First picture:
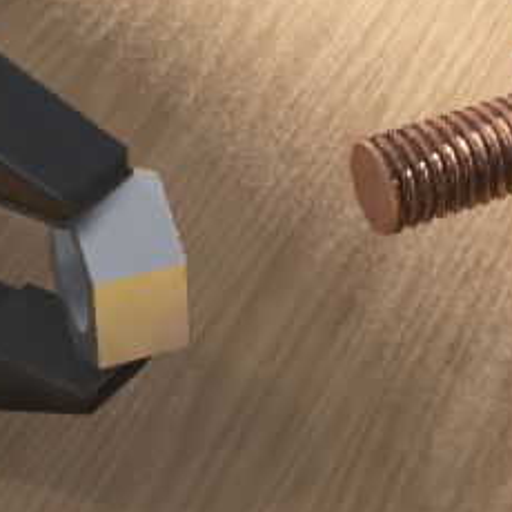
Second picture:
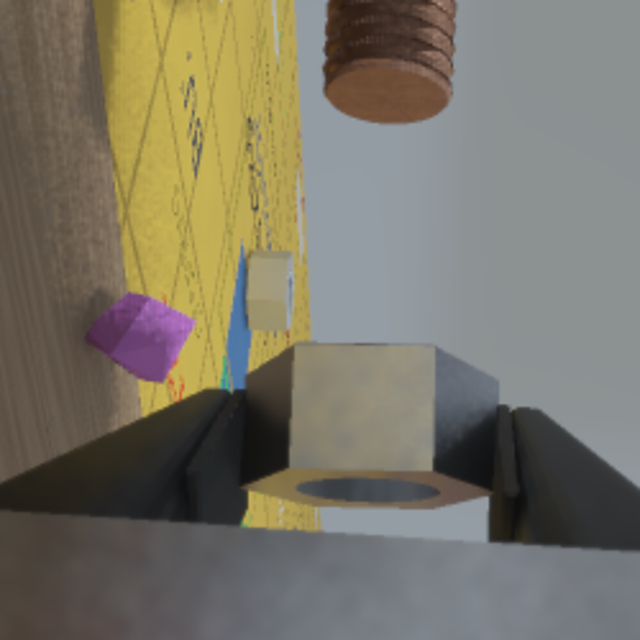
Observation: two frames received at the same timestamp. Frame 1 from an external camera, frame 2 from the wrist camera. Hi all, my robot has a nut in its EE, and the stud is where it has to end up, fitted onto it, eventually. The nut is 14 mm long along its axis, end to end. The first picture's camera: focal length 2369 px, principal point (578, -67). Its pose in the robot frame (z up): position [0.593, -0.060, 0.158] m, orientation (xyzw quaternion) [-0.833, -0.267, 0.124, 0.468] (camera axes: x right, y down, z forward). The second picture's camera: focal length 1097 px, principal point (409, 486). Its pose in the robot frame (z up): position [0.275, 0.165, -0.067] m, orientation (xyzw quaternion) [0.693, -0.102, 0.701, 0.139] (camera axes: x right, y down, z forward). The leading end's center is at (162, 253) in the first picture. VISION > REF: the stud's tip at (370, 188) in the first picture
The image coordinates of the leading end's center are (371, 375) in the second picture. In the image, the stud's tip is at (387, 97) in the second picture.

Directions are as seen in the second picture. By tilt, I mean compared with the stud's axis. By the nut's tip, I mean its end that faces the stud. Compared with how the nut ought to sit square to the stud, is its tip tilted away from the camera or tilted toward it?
Away from the camera

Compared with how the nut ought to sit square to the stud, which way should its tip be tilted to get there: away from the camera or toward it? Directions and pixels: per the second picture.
Toward it
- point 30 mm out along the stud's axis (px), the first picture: (186, 245)
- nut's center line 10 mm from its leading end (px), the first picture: (95, 270)
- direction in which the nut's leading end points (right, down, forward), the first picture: [0.89, -0.19, 0.41]
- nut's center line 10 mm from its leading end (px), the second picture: (368, 460)
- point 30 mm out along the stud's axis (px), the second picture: (374, 342)
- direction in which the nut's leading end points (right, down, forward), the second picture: [0.02, -0.98, 0.17]
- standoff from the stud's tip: 33.9 mm
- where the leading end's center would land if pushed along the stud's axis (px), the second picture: (385, 97)
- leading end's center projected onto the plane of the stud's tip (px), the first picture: (370, 189)

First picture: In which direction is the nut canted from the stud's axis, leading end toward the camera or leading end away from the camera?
toward

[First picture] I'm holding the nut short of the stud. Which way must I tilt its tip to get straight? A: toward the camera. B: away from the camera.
B
